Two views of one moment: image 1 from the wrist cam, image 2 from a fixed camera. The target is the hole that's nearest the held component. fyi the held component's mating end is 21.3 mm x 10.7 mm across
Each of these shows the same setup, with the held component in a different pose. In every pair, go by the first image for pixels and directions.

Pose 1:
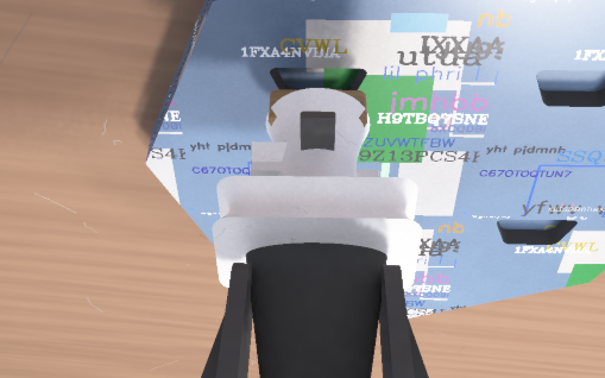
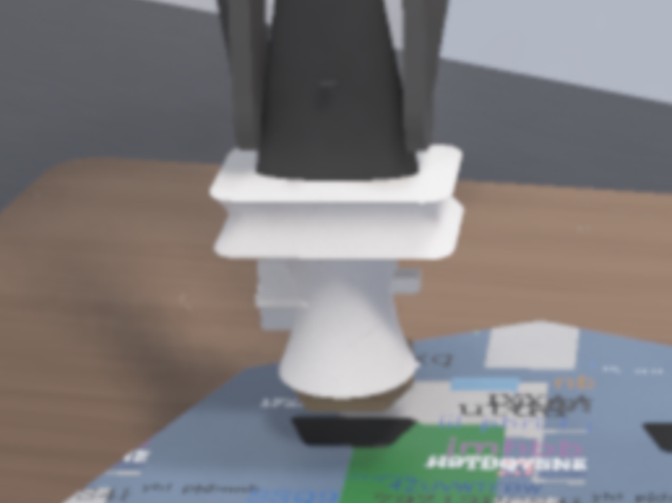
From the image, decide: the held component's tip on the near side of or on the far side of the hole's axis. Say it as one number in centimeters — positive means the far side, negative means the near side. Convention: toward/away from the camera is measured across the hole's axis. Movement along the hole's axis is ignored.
0.0

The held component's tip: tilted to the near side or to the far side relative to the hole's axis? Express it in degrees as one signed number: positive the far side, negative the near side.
0

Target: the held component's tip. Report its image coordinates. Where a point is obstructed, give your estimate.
[318, 106]

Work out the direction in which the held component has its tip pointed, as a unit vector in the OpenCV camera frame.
[0.02, -0.75, 0.67]

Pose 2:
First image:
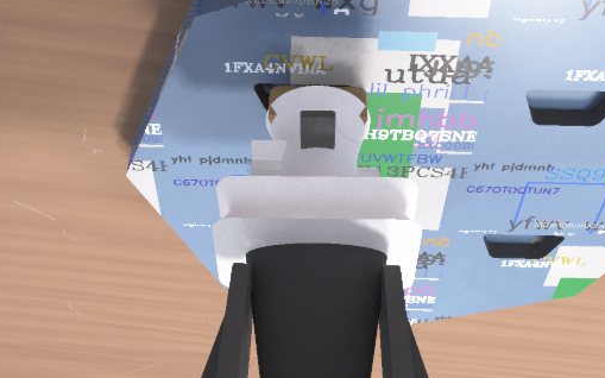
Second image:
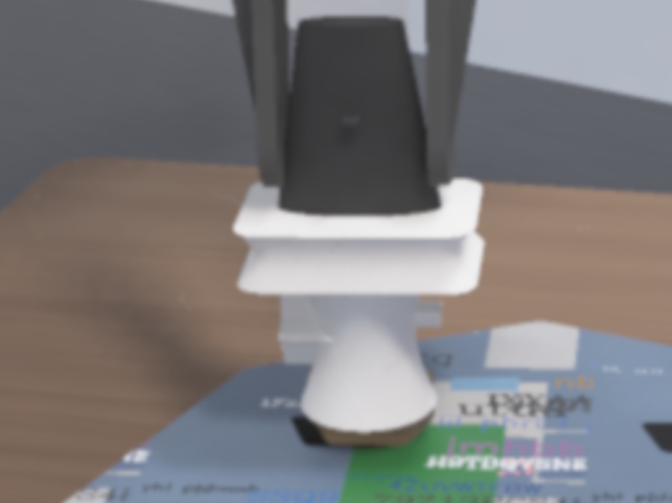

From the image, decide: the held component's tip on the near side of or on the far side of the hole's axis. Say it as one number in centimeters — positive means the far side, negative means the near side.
0.0

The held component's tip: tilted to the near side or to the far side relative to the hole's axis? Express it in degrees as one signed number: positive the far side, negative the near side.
0

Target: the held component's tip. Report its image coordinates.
[318, 102]

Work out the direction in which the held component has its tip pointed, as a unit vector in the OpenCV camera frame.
[0.02, -0.76, 0.65]

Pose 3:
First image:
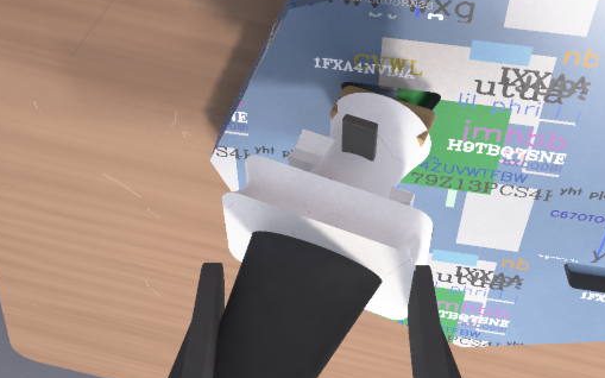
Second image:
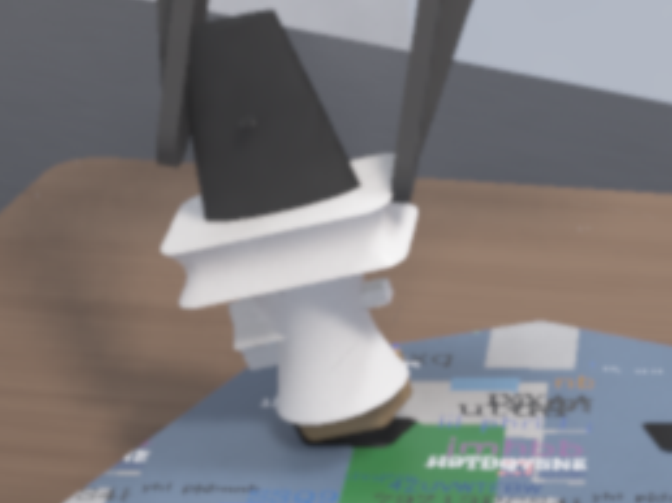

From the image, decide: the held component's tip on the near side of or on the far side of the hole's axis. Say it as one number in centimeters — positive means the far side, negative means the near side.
0.0

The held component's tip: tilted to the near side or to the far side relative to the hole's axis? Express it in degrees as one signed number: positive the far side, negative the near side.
-2

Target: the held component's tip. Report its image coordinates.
[389, 113]

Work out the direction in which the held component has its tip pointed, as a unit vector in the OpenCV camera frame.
[0.40, -0.71, 0.58]

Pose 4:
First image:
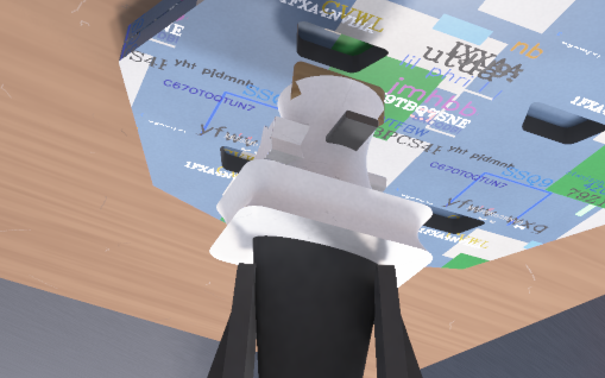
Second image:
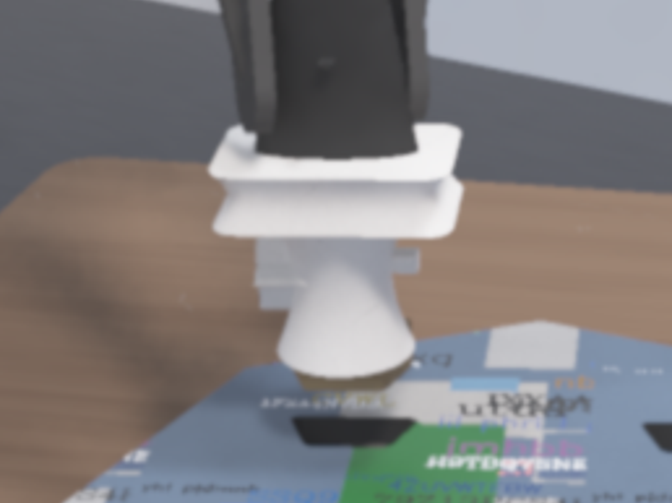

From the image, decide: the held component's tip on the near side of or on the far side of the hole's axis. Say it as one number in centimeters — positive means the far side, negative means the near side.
0.0

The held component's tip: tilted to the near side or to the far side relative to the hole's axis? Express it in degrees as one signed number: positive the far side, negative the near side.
0

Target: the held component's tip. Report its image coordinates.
[332, 87]

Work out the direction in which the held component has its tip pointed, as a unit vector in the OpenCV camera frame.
[0.08, -0.83, 0.55]

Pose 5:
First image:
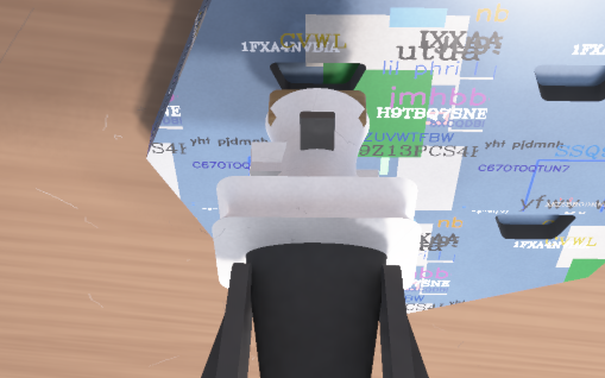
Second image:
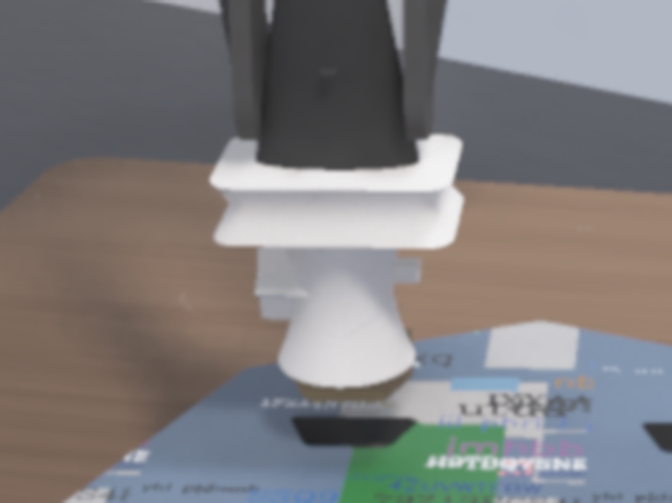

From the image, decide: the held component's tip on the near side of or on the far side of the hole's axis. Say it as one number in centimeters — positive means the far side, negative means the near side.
0.0

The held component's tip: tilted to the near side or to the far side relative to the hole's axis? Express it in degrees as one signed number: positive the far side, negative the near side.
0

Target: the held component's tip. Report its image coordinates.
[317, 106]

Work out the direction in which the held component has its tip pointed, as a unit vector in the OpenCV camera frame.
[0.01, -0.74, 0.67]
